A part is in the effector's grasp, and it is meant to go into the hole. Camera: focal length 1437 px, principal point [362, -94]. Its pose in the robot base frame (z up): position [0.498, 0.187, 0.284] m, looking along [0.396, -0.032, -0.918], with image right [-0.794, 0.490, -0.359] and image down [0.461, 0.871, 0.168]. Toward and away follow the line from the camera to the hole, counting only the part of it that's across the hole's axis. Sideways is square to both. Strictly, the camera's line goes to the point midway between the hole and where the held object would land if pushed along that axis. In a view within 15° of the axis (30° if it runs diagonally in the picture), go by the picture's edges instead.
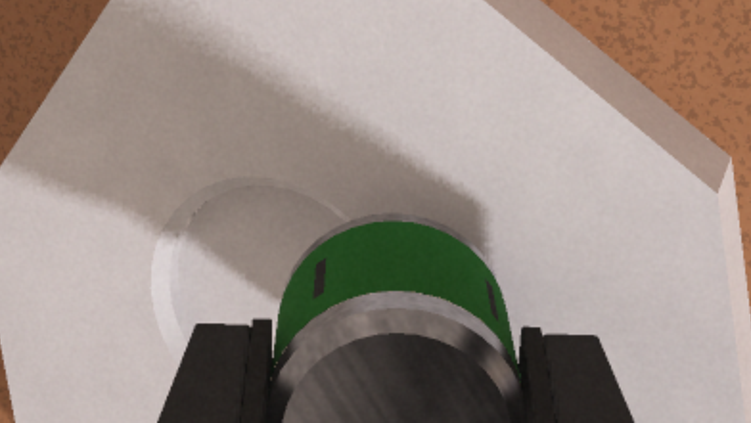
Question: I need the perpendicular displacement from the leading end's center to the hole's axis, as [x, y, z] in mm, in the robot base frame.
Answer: [20.9, -6.2, 0.0]
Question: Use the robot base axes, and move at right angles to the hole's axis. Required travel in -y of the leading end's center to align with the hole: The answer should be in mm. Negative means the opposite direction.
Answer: 6.2
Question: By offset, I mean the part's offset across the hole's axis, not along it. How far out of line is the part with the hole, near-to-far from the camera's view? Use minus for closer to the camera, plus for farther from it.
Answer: -17.4 mm
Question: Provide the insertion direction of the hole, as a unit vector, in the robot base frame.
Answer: [0.00, 0.00, -1.00]
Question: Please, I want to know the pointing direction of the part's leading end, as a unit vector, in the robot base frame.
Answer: [0.30, -0.19, -0.93]
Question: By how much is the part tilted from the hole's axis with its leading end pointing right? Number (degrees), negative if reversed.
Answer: -16.6
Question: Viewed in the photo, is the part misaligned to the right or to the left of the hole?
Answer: Right
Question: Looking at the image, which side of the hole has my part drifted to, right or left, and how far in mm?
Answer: Right, 13.1 mm
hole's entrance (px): [270, 306]
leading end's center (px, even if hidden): [392, 312]
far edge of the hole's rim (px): [205, 381]
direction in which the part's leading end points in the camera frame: [0.00, -0.19, 0.98]
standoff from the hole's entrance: 6.6 mm
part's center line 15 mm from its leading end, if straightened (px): [351, 364]
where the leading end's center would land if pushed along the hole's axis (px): [408, 292]
